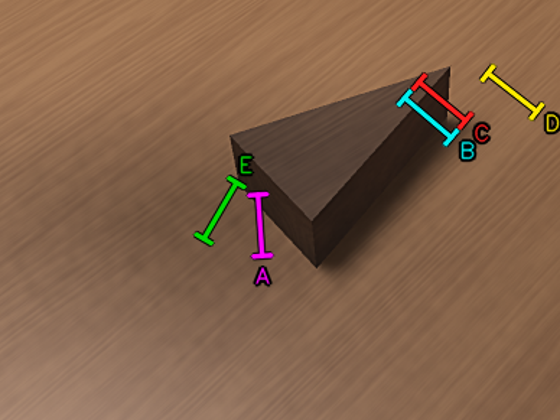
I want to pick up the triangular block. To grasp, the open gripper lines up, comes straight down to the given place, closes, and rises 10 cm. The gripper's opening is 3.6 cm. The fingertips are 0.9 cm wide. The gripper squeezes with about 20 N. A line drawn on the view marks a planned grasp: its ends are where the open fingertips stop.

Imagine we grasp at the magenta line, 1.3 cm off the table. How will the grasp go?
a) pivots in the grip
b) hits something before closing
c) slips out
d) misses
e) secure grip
b
